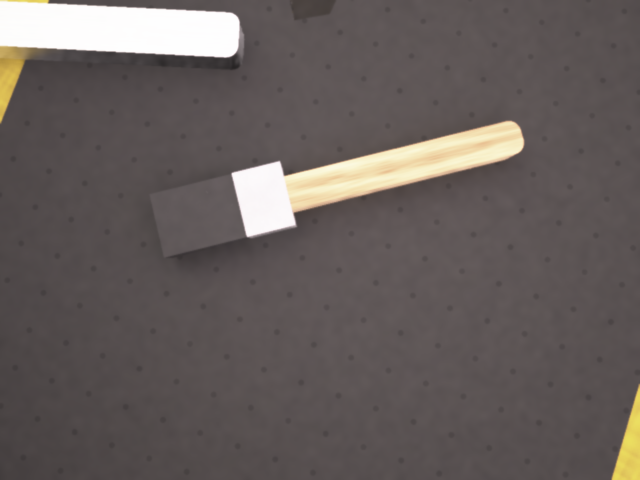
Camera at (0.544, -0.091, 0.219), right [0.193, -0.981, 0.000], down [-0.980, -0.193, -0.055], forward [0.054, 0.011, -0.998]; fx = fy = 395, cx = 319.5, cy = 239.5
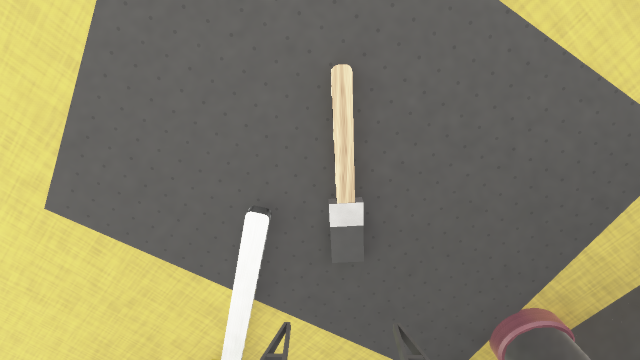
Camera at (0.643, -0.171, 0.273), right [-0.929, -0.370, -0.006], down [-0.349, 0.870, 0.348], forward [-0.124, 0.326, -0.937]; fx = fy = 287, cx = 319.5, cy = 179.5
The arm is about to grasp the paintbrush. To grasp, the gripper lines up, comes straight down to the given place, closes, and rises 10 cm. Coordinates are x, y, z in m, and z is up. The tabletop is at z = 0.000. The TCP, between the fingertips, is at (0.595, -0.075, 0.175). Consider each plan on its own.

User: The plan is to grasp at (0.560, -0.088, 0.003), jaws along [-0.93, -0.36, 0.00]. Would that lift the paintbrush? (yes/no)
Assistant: no

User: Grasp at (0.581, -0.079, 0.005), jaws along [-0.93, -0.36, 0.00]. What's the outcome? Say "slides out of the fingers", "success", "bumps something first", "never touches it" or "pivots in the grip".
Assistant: success

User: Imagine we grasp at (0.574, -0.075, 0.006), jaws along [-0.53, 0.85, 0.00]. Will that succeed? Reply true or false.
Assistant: false

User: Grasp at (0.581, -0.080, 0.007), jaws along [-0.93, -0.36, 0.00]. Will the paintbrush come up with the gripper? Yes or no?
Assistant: Yes

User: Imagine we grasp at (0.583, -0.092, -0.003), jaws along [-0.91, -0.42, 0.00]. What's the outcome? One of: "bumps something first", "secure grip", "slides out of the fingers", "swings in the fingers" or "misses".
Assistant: bumps something first

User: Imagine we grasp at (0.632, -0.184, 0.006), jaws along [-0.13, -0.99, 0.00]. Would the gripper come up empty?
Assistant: Yes.

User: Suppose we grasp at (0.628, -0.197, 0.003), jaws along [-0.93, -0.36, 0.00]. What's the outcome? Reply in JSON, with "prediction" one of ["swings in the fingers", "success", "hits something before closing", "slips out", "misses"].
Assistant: {"prediction": "misses"}

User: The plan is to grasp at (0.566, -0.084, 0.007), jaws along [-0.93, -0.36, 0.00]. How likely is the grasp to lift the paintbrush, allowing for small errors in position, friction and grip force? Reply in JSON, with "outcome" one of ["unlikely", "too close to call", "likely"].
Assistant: {"outcome": "too close to call"}
